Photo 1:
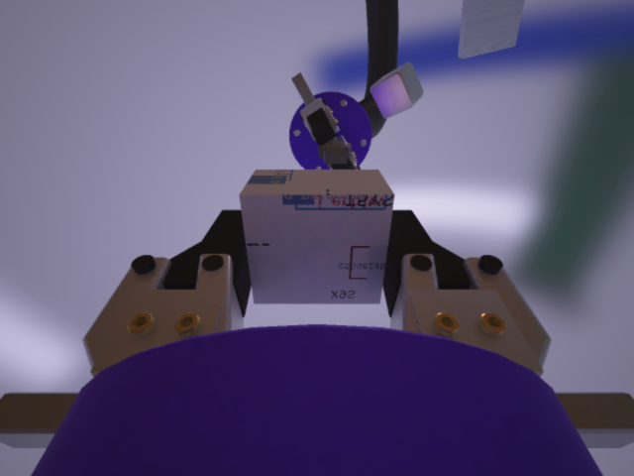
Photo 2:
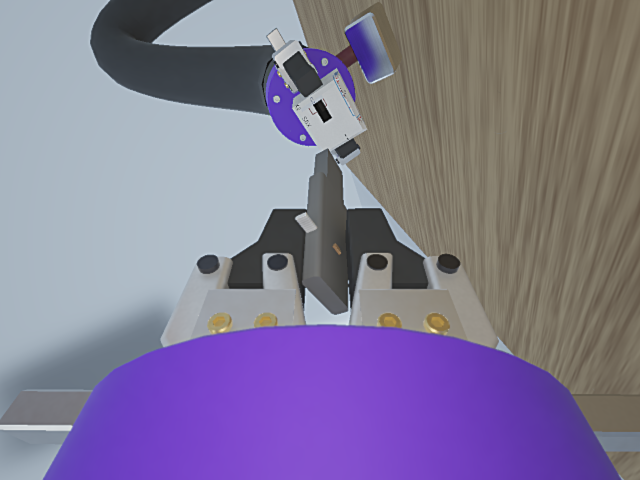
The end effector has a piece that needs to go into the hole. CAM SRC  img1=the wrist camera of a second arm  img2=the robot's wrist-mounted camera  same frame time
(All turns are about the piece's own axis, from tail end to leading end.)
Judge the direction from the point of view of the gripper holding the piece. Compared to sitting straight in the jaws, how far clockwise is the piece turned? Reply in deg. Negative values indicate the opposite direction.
-29.0
